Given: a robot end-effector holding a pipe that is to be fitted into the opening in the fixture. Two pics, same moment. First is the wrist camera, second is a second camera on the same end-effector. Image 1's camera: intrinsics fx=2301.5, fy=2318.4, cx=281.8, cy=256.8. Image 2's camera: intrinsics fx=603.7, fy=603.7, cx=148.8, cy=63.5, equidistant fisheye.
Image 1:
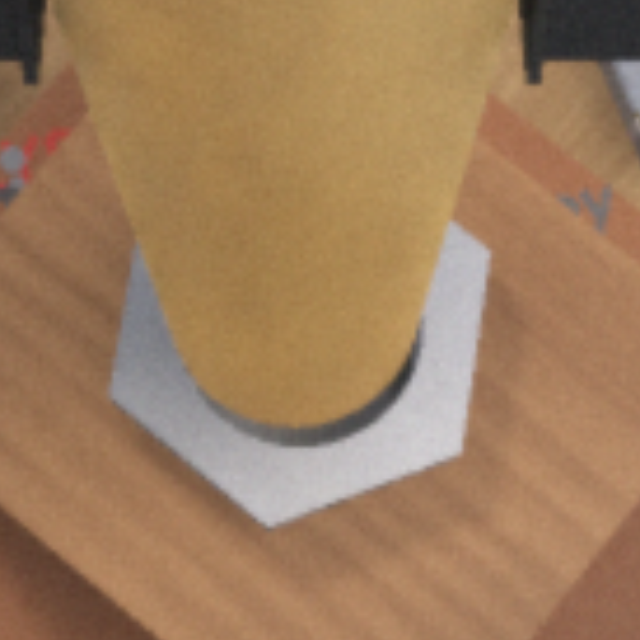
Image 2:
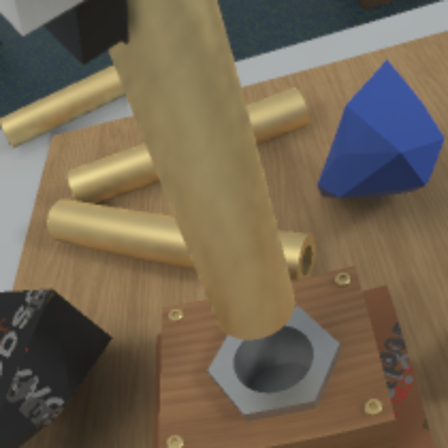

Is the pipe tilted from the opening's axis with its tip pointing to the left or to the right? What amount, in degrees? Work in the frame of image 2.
1 degree left
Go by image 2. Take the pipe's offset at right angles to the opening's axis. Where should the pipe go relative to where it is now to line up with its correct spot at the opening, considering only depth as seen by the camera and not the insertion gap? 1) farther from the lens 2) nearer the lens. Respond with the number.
2
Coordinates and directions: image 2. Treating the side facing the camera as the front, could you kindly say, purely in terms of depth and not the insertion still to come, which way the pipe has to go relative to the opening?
Toward the front
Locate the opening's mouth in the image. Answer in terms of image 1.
(300, 323)
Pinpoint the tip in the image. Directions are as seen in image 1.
(293, 300)
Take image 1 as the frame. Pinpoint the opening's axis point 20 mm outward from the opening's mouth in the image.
(302, 291)
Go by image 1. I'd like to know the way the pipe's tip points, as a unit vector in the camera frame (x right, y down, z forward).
[0.01, 0.19, 0.98]
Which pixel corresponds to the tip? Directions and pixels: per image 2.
(254, 306)
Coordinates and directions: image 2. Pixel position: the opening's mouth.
(273, 358)
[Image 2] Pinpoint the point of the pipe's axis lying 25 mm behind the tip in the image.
(236, 250)
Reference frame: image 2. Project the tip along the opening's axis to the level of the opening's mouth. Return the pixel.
(270, 353)
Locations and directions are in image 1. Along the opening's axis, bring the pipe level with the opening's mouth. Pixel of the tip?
(292, 342)
